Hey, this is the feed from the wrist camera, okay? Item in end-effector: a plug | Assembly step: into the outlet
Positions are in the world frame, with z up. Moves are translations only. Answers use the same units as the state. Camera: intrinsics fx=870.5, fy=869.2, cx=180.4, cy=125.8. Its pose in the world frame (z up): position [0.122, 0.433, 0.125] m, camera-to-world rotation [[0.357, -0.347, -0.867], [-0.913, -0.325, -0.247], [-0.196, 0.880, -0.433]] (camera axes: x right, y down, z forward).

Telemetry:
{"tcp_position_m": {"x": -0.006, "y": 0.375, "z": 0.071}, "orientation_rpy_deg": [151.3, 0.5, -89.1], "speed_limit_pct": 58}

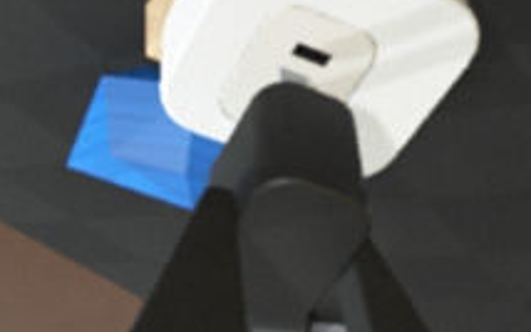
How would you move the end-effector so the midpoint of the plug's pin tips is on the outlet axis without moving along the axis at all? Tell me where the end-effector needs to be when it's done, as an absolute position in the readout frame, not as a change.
{"x": -0.002, "y": 0.373, "z": 0.069}
